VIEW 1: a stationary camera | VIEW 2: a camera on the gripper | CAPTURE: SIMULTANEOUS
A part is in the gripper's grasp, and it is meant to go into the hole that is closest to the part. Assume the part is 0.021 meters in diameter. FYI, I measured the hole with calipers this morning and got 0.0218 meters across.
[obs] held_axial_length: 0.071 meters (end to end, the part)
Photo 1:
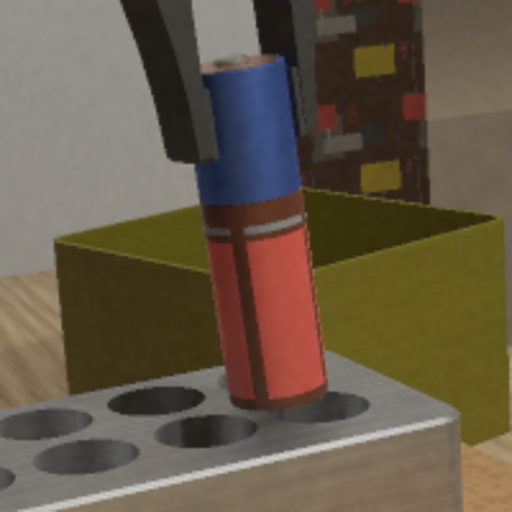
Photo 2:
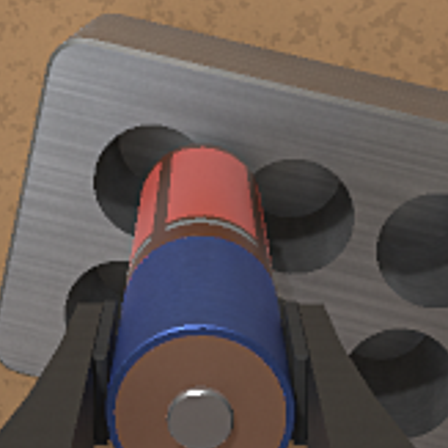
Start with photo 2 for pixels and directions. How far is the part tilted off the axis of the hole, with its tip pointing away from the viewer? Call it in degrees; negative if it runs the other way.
-1
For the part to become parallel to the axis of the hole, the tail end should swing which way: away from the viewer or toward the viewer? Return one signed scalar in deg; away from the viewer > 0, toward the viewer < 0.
-1
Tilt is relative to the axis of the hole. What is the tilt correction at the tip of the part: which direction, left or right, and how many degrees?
Right, 4°
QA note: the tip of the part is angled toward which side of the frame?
Left
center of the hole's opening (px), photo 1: (318, 407)
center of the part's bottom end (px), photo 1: (279, 395)
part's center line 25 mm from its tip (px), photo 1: (263, 280)
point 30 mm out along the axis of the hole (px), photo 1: (310, 269)
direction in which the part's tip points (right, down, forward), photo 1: [0.14, 0.95, 0.27]
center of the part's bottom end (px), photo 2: (200, 200)
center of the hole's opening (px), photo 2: (152, 182)
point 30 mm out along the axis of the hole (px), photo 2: (131, 239)
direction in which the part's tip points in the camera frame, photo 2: [0.00, -0.18, 0.98]
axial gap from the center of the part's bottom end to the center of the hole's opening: 4.5 mm
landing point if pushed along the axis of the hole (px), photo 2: (202, 192)
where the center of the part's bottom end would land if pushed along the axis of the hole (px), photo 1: (281, 415)
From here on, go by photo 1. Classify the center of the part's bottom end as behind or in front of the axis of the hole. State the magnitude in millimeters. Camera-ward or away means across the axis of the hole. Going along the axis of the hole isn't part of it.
4.4 mm in front
